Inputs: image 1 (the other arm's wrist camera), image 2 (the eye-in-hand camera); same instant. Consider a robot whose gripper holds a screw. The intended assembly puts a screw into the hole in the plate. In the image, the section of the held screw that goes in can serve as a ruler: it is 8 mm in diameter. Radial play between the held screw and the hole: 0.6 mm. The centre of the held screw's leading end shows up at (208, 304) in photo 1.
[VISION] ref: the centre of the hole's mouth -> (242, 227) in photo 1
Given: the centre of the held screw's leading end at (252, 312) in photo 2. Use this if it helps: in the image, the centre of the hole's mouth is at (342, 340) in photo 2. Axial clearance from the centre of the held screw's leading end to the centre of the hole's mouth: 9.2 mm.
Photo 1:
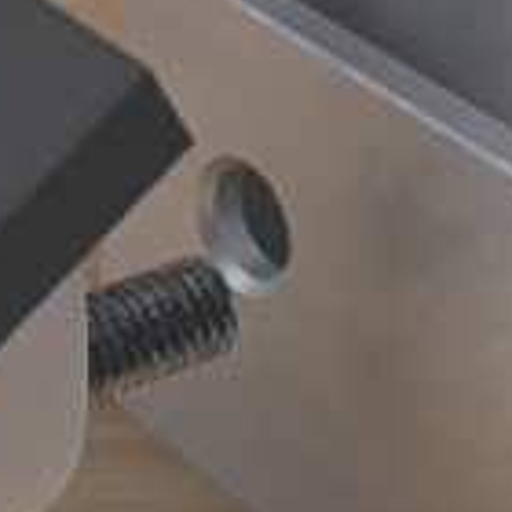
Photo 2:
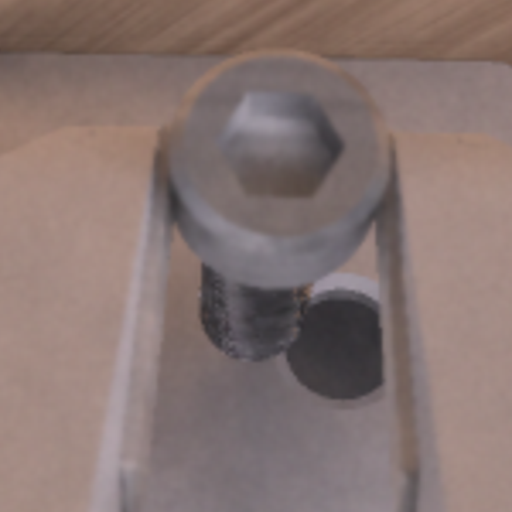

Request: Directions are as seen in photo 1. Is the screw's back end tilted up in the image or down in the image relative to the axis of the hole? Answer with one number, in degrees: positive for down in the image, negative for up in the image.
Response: -2
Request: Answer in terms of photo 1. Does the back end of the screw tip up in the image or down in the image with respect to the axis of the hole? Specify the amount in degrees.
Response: 2 degrees up
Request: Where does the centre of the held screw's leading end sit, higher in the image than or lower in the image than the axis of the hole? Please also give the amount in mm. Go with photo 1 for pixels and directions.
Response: 4.3 mm lower
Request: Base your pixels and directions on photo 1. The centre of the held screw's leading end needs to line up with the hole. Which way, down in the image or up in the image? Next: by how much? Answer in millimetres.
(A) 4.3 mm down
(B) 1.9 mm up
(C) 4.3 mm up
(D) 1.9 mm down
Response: C
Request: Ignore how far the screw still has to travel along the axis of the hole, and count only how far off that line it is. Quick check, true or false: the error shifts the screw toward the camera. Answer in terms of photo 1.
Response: True
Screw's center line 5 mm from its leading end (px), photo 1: (152, 324)
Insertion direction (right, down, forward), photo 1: [0.83, -0.40, 0.38]
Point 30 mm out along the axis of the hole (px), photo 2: (364, 211)
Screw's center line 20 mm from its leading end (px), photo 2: (267, 223)
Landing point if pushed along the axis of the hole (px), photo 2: (252, 344)
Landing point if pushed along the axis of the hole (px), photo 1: (303, 264)
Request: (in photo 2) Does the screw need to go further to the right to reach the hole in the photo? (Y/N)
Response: Y
